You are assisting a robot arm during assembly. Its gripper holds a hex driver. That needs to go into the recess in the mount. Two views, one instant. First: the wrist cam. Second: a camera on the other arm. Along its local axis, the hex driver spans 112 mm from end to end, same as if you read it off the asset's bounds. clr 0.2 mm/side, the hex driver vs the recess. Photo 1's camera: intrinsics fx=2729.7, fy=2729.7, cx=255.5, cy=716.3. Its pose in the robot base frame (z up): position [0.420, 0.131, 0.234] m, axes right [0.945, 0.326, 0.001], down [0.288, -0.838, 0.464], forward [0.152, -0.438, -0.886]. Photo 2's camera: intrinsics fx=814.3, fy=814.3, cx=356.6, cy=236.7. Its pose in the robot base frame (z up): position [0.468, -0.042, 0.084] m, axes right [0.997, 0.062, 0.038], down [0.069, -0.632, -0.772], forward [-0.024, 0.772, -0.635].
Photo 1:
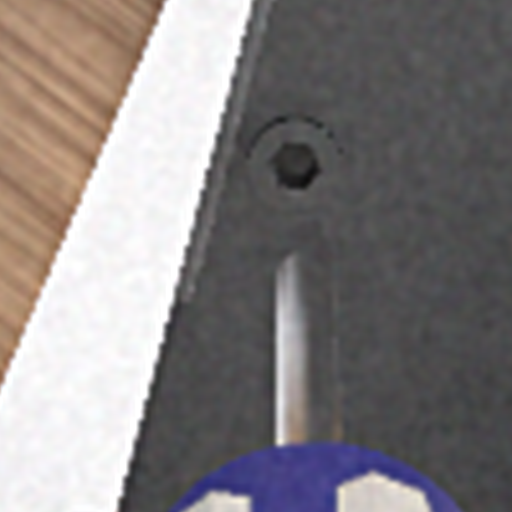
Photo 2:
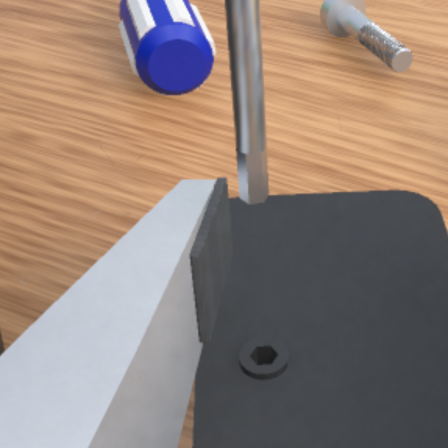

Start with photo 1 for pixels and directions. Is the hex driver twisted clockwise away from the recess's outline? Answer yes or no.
No
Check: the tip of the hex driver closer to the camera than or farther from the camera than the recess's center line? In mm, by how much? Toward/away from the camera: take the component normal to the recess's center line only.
3.1 mm closer
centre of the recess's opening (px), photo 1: (295, 166)
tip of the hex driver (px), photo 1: (303, 243)
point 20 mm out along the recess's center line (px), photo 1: (298, 228)
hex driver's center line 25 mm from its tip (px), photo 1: (306, 341)
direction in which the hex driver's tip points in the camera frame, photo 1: [0.01, -0.46, 0.89]
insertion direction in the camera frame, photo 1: [0.00, -0.46, 0.89]
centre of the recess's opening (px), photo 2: (264, 355)
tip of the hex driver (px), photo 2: (254, 197)
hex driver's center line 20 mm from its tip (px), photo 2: (247, 88)
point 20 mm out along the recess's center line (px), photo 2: (259, 275)
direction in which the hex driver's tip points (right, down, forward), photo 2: [-0.03, 0.77, 0.64]
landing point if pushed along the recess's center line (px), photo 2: (262, 343)
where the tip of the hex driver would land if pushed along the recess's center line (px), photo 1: (297, 134)
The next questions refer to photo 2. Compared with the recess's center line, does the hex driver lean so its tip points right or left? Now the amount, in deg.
0°
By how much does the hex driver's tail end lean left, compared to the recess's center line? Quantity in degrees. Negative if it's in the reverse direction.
0
